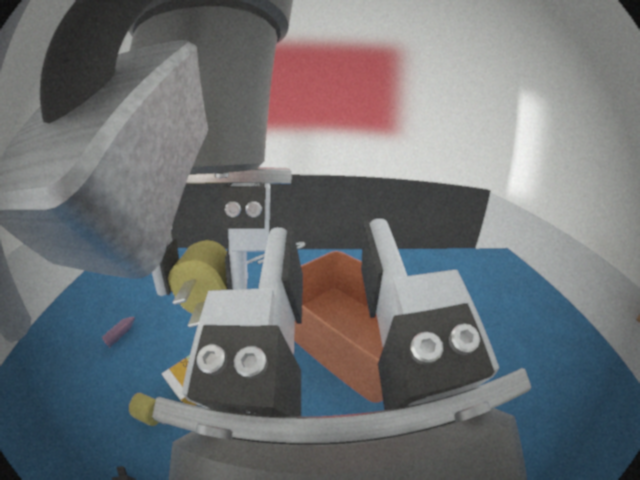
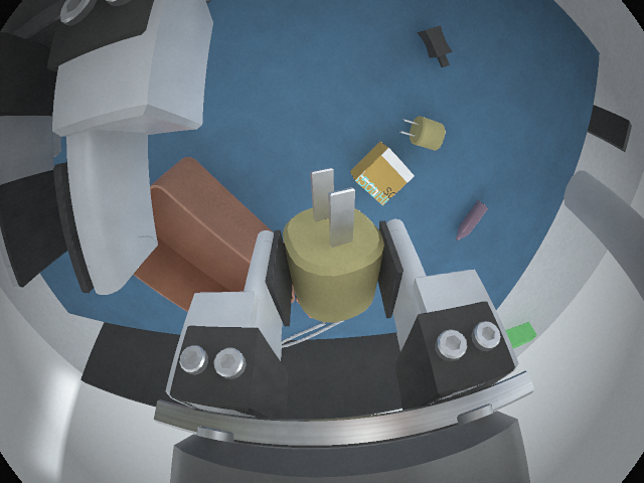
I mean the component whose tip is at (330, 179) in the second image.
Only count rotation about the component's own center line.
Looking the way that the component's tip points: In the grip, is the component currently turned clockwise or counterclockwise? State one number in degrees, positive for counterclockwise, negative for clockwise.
-20
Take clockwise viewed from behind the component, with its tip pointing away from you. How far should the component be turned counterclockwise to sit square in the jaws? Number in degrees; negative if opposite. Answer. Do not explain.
20
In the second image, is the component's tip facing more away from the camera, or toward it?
Toward
